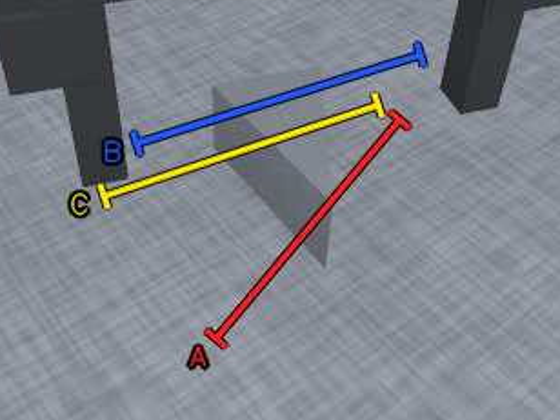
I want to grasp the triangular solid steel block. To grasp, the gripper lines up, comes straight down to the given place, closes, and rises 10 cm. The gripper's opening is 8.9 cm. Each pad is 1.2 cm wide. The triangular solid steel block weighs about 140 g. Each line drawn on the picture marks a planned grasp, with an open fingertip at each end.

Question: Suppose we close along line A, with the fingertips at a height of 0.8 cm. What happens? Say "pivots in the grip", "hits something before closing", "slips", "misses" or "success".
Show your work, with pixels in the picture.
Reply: Open fingertips: (216, 338) and (399, 119)
Way in: clear.
The fingers overlap it by 1.5 cm from their tips.
Width at the pads: 1.8 cm
Once gripped, the pads press on it about 15° from head-on.
Weight: about 140 g
Center of mass: (284, 146), 2.3 cm horizontally from the middle of where it's gripped
The pads can hold that.
Answer: success
